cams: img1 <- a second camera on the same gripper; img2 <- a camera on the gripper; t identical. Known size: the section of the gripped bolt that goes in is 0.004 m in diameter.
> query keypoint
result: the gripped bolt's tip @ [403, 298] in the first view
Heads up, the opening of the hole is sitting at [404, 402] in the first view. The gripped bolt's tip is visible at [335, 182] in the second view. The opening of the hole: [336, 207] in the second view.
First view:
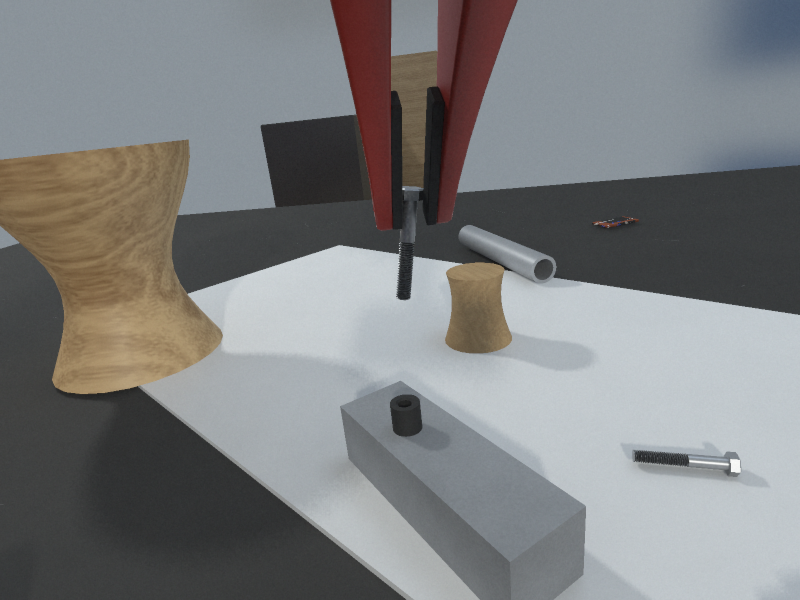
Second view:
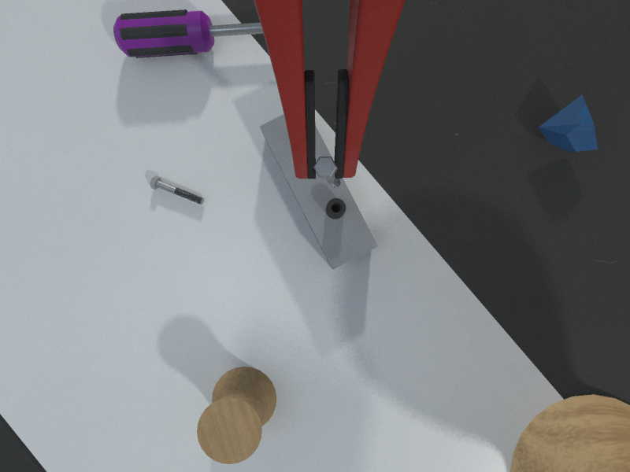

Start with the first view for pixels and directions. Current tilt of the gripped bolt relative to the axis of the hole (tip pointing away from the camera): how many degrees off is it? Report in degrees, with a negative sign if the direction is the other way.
-1
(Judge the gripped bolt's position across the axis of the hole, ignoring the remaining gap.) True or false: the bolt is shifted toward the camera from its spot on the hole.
True
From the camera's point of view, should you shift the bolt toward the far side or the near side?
The far side
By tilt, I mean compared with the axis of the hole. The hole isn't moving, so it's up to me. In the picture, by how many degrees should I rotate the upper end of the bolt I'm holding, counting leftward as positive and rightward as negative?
9°
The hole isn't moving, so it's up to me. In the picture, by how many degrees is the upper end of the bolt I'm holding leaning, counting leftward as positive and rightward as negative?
-9°
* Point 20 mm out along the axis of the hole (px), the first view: [398, 341]
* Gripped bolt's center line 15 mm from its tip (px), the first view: [407, 242]
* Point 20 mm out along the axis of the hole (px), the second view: [339, 202]
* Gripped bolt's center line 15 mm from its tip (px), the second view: [330, 175]
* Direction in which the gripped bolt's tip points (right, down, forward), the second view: [0.16, 0.03, 0.99]
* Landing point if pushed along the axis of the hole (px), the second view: [331, 196]
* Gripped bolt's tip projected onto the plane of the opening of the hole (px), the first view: [415, 410]
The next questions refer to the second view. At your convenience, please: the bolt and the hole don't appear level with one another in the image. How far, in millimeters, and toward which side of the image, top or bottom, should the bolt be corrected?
Toward the bottom, 5 mm
